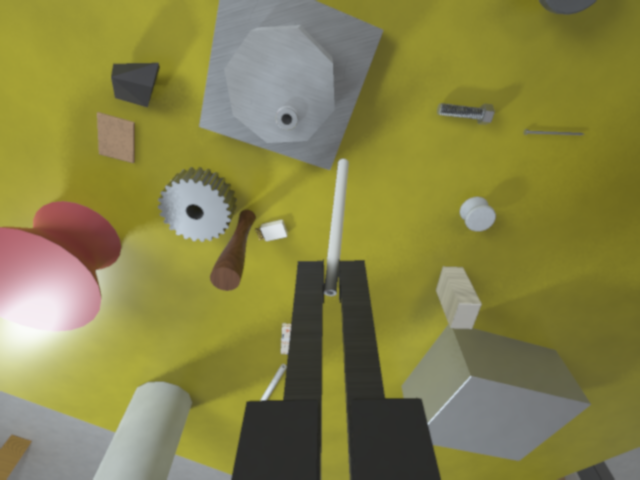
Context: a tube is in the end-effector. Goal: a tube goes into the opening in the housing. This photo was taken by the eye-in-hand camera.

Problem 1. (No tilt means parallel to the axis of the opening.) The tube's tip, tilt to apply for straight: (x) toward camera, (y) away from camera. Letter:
y
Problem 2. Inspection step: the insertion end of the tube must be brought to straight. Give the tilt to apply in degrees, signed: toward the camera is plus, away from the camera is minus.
-20.9°
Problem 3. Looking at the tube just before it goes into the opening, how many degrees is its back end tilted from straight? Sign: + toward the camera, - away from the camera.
-20.9°
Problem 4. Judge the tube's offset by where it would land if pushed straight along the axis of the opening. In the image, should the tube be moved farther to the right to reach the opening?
No
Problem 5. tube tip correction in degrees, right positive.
-3.9
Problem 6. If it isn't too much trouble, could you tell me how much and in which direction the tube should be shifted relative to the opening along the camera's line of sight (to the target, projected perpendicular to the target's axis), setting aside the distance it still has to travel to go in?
20 mm toward the camera
